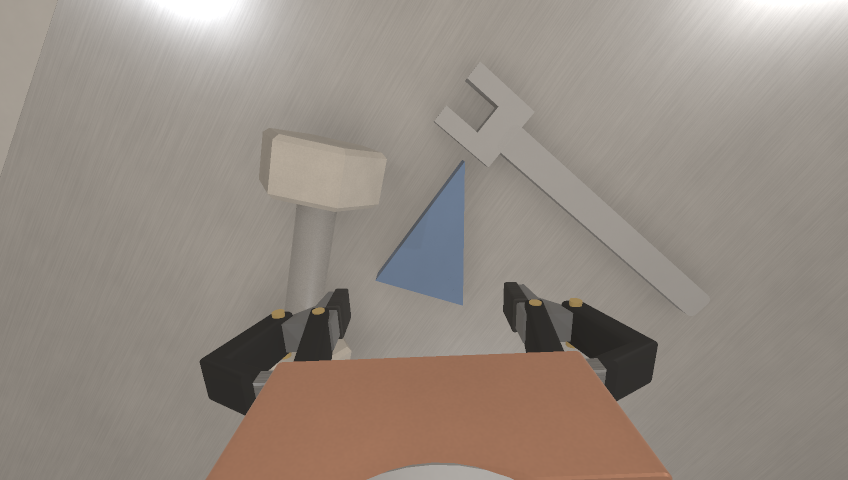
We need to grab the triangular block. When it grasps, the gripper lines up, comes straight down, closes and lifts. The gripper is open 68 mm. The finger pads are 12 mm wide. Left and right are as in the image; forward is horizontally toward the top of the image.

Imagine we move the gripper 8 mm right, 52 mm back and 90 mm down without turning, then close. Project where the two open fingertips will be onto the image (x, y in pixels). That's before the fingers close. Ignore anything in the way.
(388, 311) and (481, 307)

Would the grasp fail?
Yes
